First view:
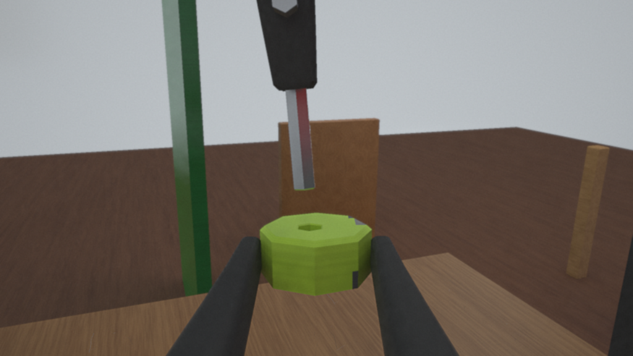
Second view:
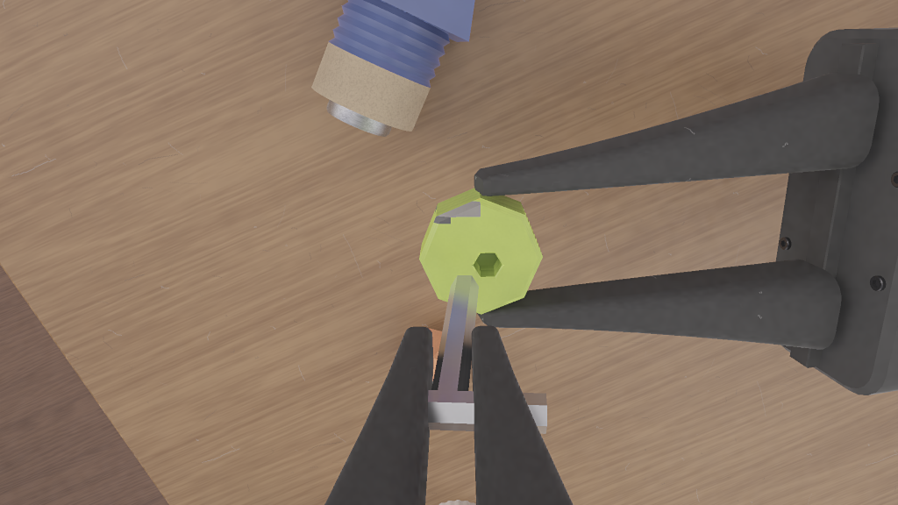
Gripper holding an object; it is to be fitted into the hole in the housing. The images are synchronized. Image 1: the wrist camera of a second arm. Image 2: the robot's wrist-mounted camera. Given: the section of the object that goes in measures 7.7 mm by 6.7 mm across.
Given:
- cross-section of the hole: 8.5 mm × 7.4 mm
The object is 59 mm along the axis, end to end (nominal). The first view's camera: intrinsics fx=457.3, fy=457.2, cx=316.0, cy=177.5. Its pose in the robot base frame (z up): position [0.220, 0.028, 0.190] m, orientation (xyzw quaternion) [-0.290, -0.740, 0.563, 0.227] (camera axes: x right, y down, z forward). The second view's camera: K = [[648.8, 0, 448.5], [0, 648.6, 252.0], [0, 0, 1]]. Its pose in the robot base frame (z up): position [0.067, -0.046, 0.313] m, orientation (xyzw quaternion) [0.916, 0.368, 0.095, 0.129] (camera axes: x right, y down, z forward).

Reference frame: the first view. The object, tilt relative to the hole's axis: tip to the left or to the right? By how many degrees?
right, 4.2 degrees
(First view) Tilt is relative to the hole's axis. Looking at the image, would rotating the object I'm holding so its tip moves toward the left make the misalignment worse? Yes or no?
No
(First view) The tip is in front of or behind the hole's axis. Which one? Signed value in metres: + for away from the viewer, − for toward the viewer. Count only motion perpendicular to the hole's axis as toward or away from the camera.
0.0068
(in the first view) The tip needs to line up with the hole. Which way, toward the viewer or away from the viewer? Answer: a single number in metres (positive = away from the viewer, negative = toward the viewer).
-0.0068
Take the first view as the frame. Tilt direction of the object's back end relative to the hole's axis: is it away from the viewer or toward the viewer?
away
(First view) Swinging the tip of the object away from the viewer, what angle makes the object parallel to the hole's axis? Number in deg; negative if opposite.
4.3
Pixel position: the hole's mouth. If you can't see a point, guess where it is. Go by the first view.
(309, 227)
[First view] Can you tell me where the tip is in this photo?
(304, 189)
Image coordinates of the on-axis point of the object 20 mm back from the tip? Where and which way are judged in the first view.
(299, 128)
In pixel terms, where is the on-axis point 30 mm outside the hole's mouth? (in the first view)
(308, 132)
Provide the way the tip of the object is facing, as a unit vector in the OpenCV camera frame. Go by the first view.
[0.08, 0.99, 0.10]
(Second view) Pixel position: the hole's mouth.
(487, 265)
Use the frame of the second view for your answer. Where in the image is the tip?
(464, 285)
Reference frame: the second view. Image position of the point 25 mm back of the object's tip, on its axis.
(458, 331)
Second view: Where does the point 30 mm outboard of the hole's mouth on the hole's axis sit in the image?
(492, 307)
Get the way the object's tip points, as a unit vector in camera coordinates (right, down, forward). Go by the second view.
[0.09, -0.40, 0.91]
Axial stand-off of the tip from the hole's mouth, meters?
0.0110 m
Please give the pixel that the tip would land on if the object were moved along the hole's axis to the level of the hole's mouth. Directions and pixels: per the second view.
(464, 271)
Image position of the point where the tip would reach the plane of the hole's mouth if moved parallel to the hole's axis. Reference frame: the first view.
(305, 221)
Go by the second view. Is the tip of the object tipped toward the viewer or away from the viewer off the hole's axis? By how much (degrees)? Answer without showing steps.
toward, 4.1 degrees
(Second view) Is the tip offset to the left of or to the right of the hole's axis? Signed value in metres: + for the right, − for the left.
-0.0068
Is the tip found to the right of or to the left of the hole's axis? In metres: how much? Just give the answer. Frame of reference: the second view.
left, 0.0068 m
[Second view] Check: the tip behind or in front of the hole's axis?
behind
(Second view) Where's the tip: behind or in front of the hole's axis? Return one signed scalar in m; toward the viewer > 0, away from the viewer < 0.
-0.0013
